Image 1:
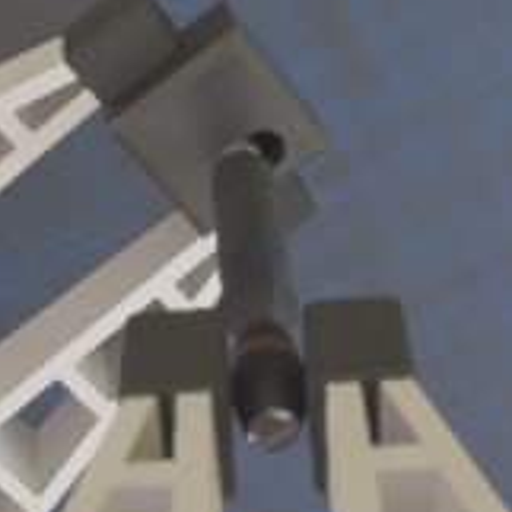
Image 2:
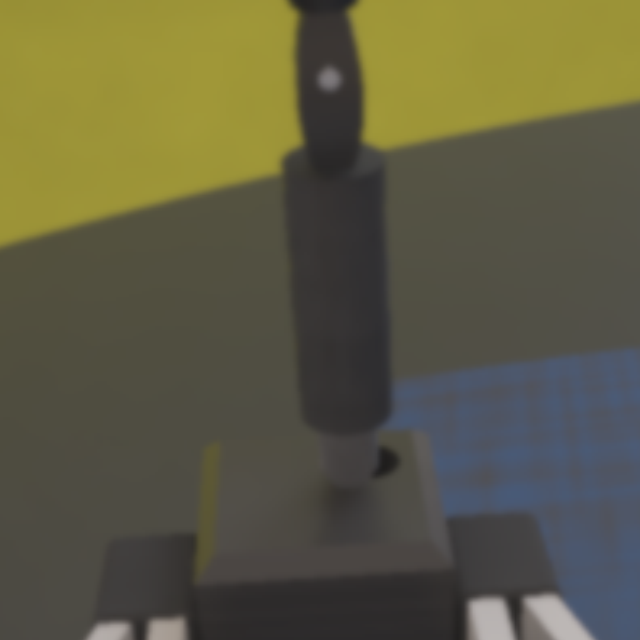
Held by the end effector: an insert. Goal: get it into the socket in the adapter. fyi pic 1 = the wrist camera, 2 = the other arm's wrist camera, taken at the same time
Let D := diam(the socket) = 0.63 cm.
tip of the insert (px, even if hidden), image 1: (239, 153)
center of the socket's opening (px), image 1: (263, 150)
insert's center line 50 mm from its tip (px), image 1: (264, 359)
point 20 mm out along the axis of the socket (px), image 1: (284, 213)
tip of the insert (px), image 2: (350, 476)
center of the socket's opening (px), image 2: (368, 461)
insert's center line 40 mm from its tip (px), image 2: (328, 77)
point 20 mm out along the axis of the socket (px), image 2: (361, 274)
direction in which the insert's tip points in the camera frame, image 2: [0.05, 0.72, 0.69]
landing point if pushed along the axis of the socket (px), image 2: (350, 479)
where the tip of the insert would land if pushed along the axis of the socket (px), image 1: (239, 153)
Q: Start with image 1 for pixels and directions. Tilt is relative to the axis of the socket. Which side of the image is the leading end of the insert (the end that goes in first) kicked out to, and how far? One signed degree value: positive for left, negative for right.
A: -4°
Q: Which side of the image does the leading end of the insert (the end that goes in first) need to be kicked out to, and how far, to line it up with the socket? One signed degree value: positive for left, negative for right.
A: 4°
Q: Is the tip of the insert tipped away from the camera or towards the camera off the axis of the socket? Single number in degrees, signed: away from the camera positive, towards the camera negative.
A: -1
